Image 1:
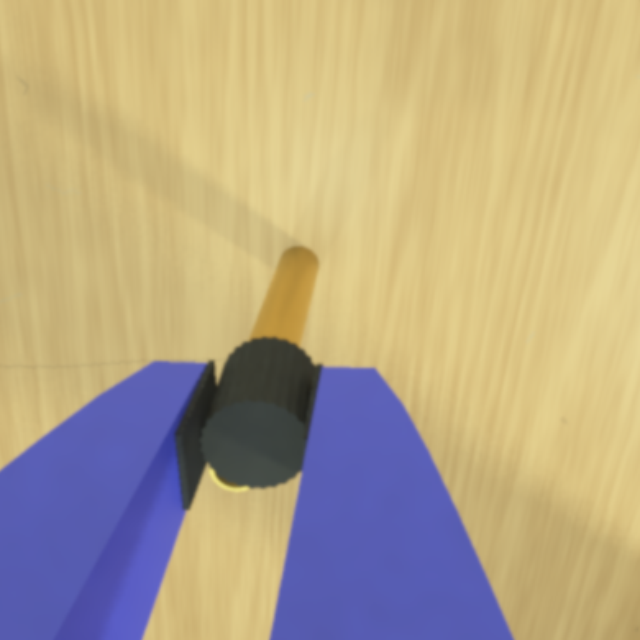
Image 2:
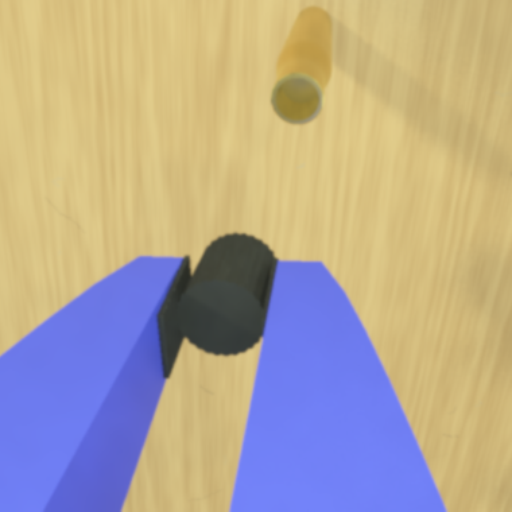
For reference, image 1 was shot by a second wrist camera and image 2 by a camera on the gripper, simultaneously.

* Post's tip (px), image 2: [297, 99]
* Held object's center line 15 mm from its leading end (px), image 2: [223, 313]
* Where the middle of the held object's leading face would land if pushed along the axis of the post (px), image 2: [249, 234]
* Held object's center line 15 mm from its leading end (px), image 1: [257, 438]
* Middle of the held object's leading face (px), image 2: [240, 267]
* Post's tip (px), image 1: [235, 471]
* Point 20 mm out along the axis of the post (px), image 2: [290, 132]
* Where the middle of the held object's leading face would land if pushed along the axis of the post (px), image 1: [282, 337]
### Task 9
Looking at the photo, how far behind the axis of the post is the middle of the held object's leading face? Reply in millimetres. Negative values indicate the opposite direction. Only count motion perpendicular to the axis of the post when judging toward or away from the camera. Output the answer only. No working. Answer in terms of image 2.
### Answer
+31.2
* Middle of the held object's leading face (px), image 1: [270, 377]
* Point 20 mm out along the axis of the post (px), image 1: [210, 550]
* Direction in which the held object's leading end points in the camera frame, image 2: [0.05, -0.38, 0.92]
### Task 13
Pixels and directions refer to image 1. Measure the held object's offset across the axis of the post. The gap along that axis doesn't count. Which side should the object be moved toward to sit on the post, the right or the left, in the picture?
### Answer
left
